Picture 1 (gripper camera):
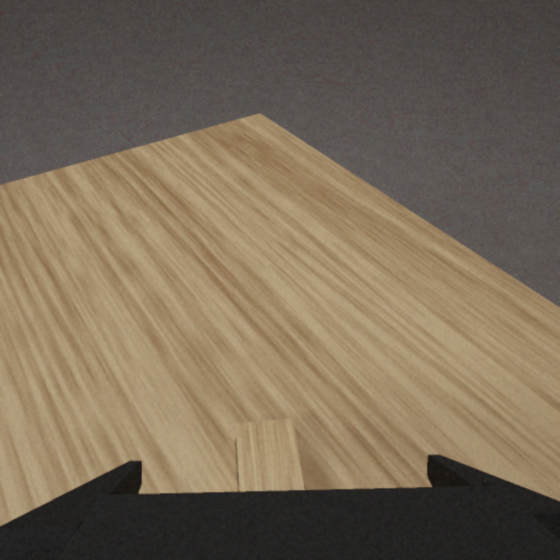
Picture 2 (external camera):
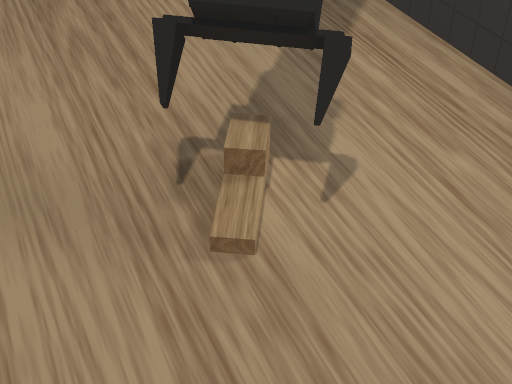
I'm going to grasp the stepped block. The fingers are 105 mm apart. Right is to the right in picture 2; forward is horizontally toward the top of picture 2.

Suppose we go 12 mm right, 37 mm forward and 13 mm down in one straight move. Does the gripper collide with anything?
No.
